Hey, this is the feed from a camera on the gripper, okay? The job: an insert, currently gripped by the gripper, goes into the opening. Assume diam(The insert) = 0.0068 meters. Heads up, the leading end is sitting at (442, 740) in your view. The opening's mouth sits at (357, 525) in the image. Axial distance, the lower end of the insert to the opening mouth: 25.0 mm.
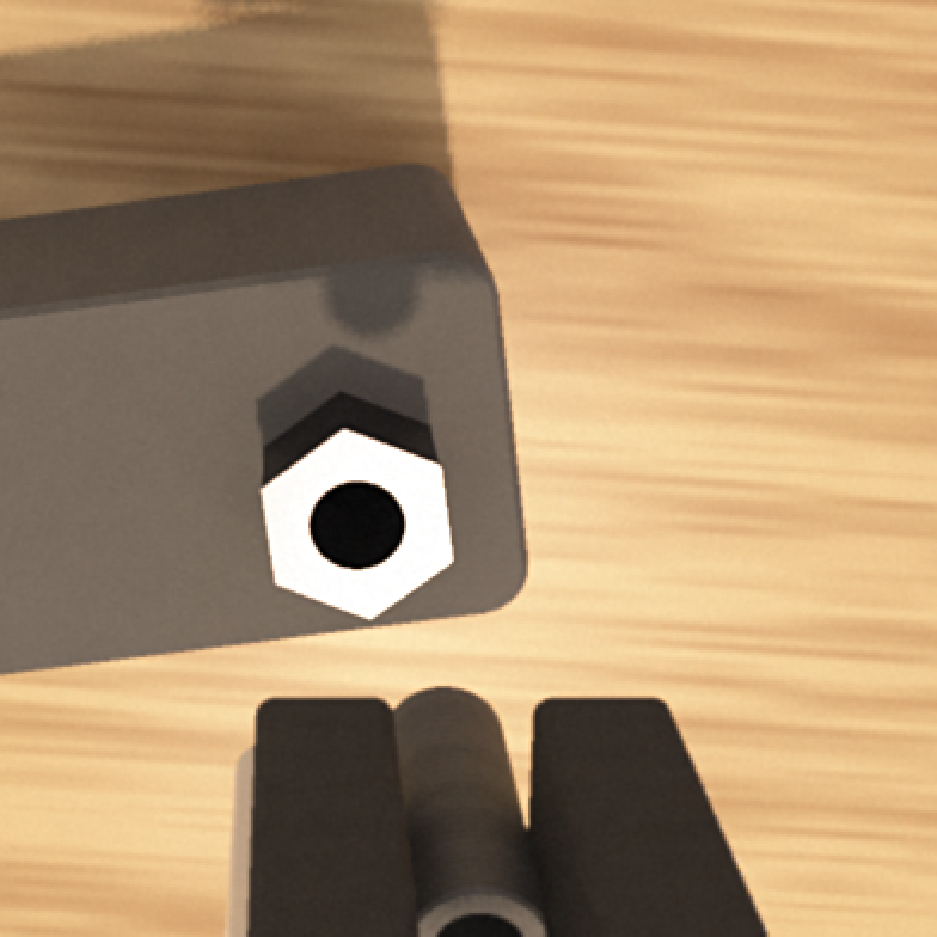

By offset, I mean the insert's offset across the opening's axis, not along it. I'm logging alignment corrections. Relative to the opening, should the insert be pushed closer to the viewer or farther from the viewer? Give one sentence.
It should be pushed closer to the viewer.

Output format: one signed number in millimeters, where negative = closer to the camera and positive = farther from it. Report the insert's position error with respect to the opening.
2
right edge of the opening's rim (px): (406, 519)
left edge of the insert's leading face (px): (381, 748)
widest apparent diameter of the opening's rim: 100 px
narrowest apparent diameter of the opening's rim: 91 px
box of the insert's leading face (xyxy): [381, 686, 503, 794]
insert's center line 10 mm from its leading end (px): (462, 856)
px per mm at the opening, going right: 14.1
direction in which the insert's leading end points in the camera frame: [0.00, -0.24, 0.97]
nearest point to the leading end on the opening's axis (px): (376, 722)
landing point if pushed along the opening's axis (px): (408, 540)
